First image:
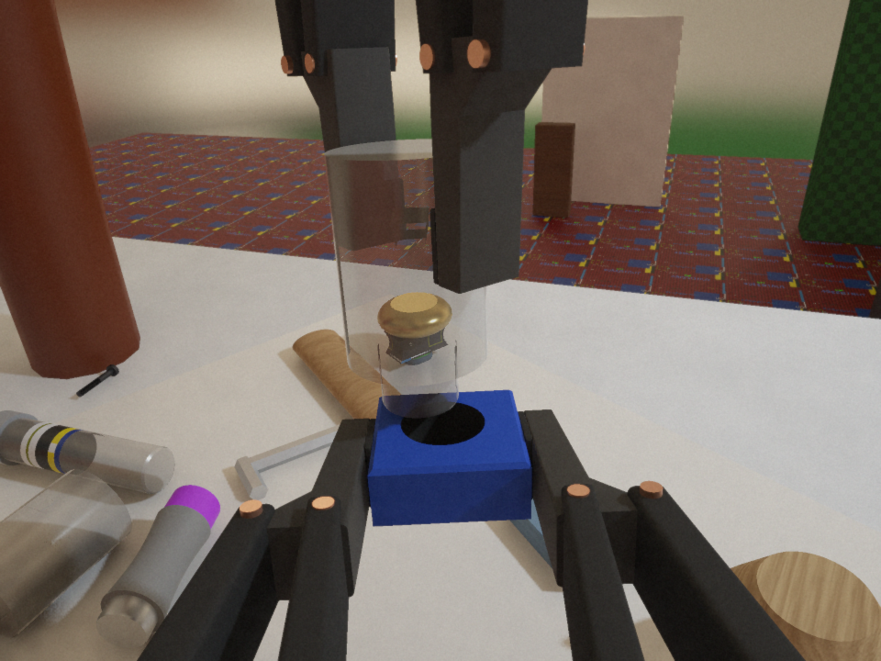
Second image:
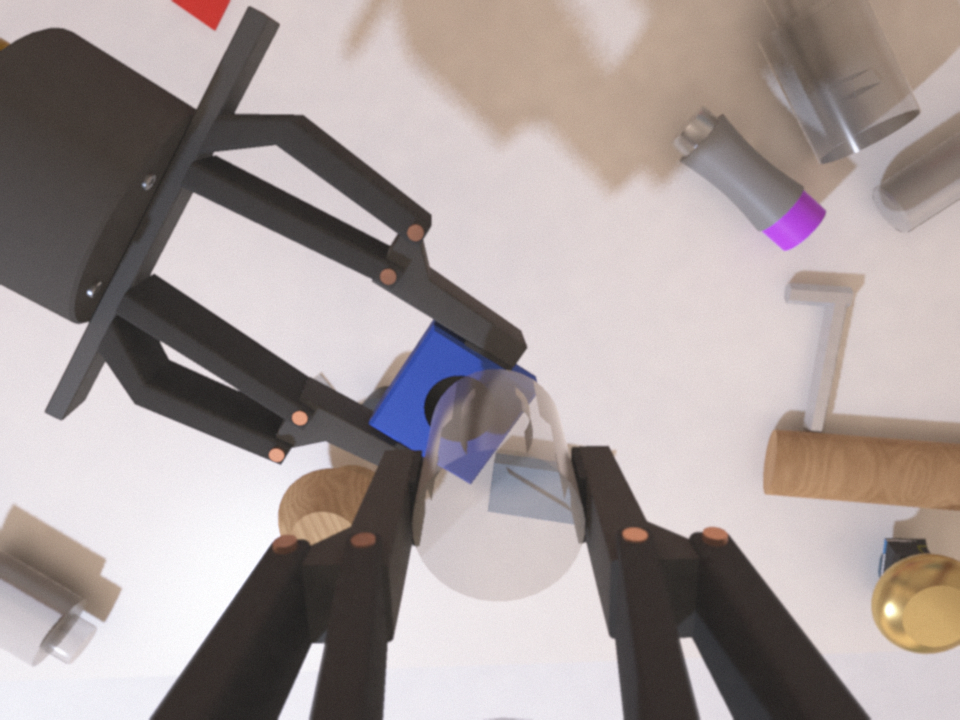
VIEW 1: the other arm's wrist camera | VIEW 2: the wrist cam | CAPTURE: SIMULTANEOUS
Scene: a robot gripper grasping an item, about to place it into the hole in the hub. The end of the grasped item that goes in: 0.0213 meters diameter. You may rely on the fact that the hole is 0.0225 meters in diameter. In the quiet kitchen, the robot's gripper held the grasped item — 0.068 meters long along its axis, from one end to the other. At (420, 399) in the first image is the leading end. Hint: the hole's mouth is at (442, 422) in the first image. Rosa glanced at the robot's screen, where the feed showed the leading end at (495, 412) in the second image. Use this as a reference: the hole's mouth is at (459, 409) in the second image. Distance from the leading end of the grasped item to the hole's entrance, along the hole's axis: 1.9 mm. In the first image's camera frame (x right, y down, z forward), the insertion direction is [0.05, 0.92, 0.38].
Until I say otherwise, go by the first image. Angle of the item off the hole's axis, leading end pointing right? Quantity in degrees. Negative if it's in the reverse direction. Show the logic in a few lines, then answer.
Leading end at (420, 399)
50 mm back along its center line: (409, 223)
If it were straight, that would be at (409, 223)
The difference has a component of 0.0 px left
At about 4.0 px/mm, that's 0.0 / 4.0 = 0.0 mm
Its rear end leans asin(0.0 / 50) = 0° that way
Answer: 0
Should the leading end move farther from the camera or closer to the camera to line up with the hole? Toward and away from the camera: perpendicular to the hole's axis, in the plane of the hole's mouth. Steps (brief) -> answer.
The first image: leading end at (420, 399), hole at (442, 422)
The second image: leading end at (495, 412), hole at (459, 409)
Let g be the gap along the axis, d the offset away from the first image's camera, and s the offset to the right in the first image
s ≈ -5.7 mm
In the first image it looks 6.6 mm out along the axis: 0.86 g + 0.51 d + 0.01 s = 6.6
In the second image it looks 11.4 mm across the axis (right is positive): 0.9 d - 0.43 s = 11.4
Solving: g = 1.8 mm, d = 9.9 mm
Answer: closer
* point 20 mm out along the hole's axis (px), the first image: (439, 354)
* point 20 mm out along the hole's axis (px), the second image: (456, 434)
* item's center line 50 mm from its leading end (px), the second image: (497, 489)
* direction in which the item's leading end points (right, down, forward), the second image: [0.01, -0.30, 0.95]
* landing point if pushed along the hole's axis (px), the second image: (495, 410)
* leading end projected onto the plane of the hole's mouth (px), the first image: (421, 405)
